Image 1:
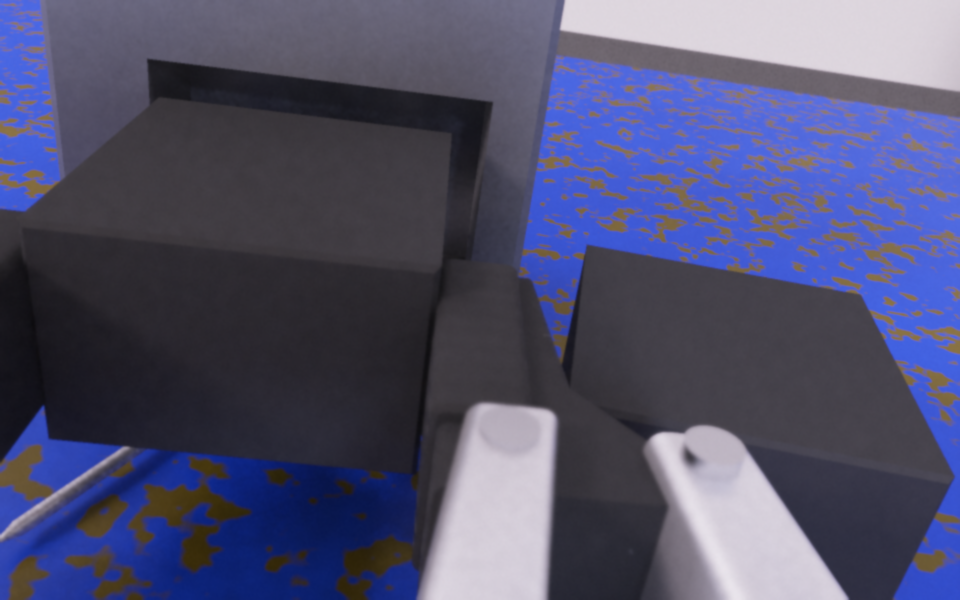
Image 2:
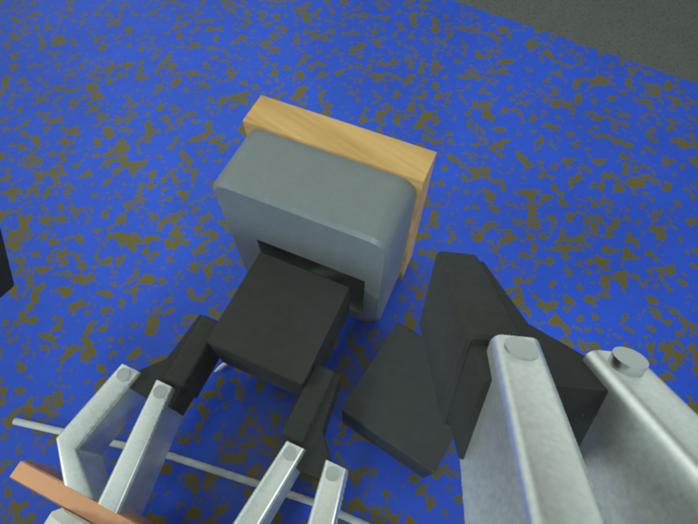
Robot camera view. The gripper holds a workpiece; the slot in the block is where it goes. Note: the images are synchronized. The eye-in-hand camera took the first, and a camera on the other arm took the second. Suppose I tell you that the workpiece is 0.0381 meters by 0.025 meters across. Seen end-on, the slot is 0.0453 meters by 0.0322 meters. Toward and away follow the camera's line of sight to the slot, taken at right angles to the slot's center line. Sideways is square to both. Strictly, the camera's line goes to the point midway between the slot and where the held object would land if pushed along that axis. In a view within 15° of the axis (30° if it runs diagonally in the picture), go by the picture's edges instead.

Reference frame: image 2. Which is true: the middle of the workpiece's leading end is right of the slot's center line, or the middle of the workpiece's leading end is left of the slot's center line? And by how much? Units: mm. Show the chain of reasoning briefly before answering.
Leading end at (306, 282), slot at (312, 278)
Gap along the axis ≈ 2.1 mm
Pushed straight in, it lands at (309, 278)
Its miss has a component of 3.1 px left
Scale that way ≈ 2.46 px/mm
Offset = 3.1 / 2.46 = 1.3 mm
Final answer: Left, 1.3 mm
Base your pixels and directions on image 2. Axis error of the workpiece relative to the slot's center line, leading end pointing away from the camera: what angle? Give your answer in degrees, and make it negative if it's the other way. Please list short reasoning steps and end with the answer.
If it were straight, the workpiece would be seen about 69° from end-on
It's seen about 69° from end-on
Its tail end leans 69 - 69 = 0°
Final answer: 0
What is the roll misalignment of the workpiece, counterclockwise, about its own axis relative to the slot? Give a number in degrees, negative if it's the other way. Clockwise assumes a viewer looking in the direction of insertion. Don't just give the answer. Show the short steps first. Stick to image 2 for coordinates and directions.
Across its leading end, its midline runs from (266, 266) to (348, 299)
Matched to the slot, that would run from (266, 266) to (348, 299)
So it's rolled about 0°
Final answer: 0
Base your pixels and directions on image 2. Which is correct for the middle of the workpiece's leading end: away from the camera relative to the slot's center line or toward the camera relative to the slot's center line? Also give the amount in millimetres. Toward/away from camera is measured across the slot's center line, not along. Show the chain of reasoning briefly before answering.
Image 2: leading end at (306, 282), slot at (312, 278)
Image 1: leading end at (304, 202), slot at (317, 194)
Let g be the gap along the axis, d the offset away from image 2's camera, and s the offset to the right in image 2
s ≈ -1.2 mm
In image 2 it looks 2.3 mm out along the axis: 0.93 g + 0.37 d = 2.3
In image 1 it looks 1.7 mm out along the axis: 0.41 g + 0.91 d - 0.05 s = 1.7
Solving: g = 2.1 mm, d = 0.8 mm
Final answer: Away, 0.8 mm
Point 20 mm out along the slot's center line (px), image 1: (291, 256)
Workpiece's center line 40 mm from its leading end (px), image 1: (233, 358)
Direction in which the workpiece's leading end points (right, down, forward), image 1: [0.00, -0.48, 0.88]
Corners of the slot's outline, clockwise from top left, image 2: (256, 239), (365, 281), (362, 314), (268, 276)
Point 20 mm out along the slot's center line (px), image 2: (290, 321)
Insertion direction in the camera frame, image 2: [0.40, -0.81, 0.44]
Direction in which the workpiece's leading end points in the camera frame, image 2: [0.40, -0.81, 0.43]
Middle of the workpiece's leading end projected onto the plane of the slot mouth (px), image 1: (307, 196)
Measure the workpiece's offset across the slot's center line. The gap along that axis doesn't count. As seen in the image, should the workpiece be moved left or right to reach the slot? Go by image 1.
Right
